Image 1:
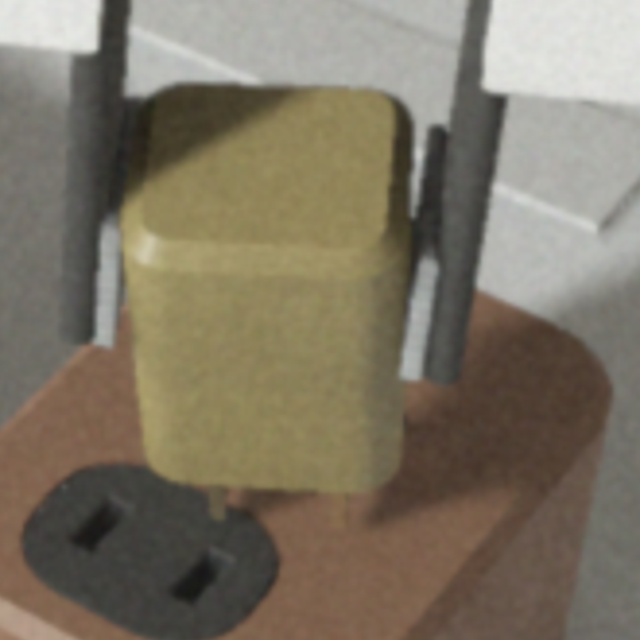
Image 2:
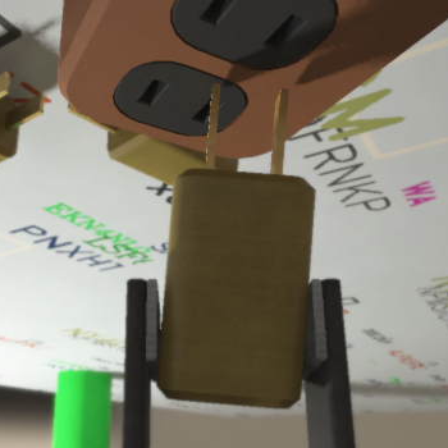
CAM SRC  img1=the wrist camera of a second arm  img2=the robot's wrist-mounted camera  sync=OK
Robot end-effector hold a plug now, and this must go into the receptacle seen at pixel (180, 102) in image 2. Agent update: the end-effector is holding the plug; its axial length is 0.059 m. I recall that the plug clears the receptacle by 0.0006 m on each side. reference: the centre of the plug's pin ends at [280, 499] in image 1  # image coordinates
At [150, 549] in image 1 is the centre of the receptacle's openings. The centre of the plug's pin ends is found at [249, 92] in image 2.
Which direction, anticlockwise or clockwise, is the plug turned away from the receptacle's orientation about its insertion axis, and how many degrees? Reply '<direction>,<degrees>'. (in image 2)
anticlockwise,27.5

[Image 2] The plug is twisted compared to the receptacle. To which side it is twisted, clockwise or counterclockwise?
Counterclockwise

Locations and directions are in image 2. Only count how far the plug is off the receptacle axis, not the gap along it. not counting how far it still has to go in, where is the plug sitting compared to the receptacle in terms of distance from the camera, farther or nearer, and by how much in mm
nearer, 6 mm

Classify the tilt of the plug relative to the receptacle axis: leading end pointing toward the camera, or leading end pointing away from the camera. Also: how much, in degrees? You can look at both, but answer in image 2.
toward, 11.8°

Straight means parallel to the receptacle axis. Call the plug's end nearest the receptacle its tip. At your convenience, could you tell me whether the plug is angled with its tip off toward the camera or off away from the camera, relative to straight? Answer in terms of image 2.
Toward

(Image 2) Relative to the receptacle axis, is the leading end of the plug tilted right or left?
right

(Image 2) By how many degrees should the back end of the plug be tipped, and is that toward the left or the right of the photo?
4.4°, toward the right.

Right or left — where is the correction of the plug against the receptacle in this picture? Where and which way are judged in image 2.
Left

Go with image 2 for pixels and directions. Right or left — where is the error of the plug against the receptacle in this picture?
Right
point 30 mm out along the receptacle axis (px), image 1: [160, 347]
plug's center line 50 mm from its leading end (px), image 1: [270, 220]
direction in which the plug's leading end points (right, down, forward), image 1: [0.13, 0.53, 0.84]
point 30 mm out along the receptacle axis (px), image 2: [178, 240]
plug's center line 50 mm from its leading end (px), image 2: [228, 353]
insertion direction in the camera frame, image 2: [0.02, -0.97, 0.25]
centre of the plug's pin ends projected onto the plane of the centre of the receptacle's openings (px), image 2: [248, 81]
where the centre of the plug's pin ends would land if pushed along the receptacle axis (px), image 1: [279, 513]

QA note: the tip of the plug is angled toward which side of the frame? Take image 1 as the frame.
Right

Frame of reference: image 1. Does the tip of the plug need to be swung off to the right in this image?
No.
